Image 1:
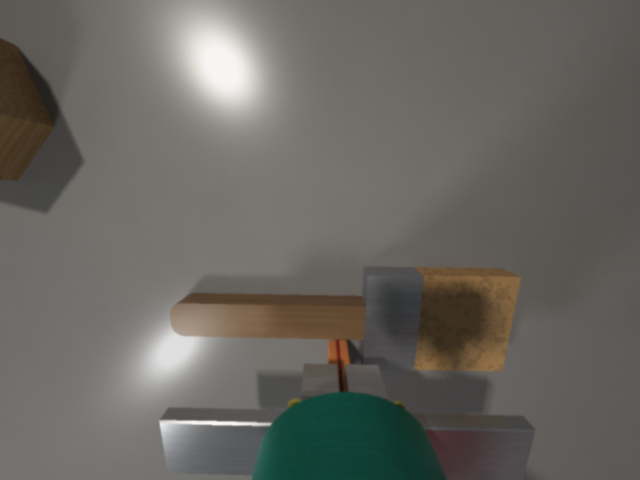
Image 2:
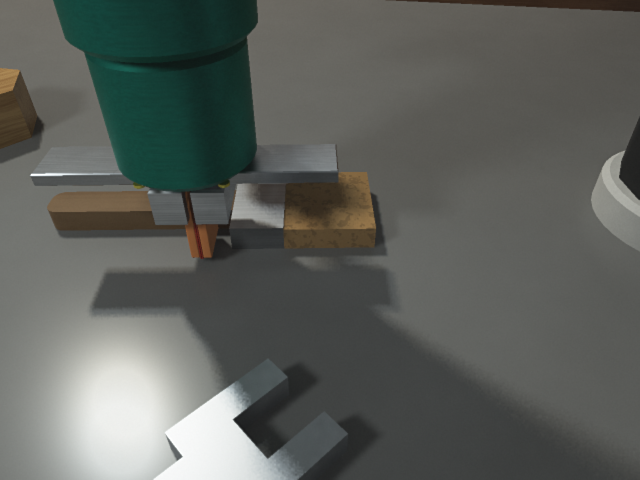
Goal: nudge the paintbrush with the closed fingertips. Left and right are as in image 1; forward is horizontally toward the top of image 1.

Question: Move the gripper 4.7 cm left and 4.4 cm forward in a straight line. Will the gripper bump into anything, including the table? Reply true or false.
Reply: true
